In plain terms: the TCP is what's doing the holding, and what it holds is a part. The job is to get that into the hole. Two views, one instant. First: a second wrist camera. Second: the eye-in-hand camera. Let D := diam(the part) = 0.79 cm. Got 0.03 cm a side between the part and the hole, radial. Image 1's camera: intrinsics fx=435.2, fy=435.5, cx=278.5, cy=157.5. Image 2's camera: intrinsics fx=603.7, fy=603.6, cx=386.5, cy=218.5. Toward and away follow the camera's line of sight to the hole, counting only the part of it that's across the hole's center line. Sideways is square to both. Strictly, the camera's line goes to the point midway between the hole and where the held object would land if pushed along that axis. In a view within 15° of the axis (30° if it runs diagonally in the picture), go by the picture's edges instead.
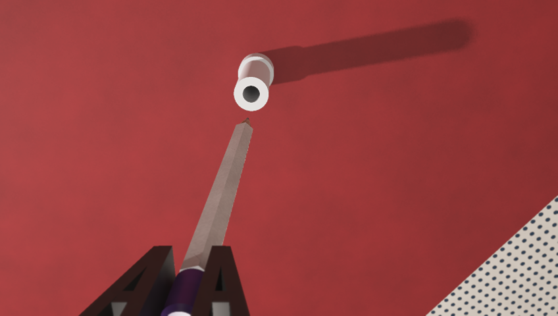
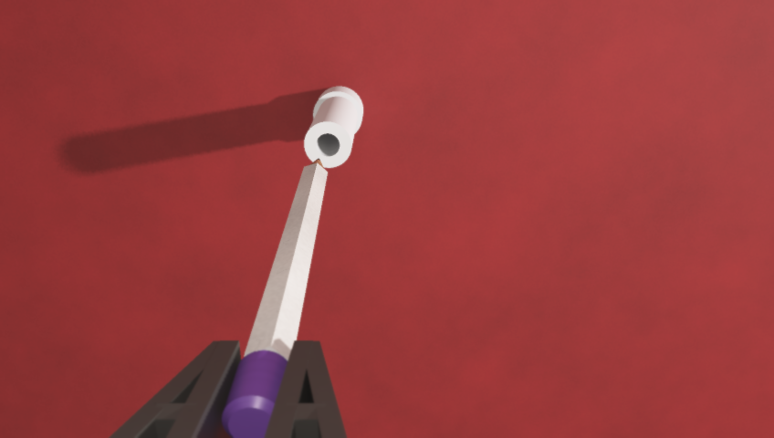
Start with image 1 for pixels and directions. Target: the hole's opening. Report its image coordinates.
(251, 94)
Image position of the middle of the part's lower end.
(247, 118)
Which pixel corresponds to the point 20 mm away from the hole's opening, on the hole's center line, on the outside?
(248, 105)
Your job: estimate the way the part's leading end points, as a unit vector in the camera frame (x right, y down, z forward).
[0.03, -0.39, 0.92]
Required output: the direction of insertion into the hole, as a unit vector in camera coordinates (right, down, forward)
[0.00, -0.38, 0.92]
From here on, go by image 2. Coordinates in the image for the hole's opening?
(327, 145)
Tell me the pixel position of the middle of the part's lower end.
(318, 159)
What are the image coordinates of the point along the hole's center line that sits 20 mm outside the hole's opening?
(322, 161)
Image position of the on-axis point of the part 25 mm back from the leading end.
(312, 185)
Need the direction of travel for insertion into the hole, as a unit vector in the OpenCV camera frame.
[0.00, -0.38, 0.92]
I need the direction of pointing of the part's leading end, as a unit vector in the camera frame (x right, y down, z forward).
[-0.03, -0.37, 0.93]
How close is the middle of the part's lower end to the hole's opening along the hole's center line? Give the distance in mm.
28.7 mm
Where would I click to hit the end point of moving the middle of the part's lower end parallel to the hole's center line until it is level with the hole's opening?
(327, 135)
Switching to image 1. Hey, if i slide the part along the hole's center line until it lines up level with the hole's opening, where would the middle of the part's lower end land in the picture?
(251, 100)
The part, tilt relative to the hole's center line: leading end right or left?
Right
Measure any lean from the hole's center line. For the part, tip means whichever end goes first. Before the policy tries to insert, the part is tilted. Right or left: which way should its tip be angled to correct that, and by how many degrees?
Left, 1.8 degrees
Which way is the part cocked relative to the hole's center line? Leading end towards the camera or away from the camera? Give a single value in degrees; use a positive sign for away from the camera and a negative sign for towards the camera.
-0.9
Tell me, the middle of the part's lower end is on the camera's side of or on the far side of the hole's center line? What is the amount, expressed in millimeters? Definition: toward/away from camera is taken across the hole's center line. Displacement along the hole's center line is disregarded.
3.2 mm to the far side
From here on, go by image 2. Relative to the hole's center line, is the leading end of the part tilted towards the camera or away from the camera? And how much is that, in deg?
1.1° away
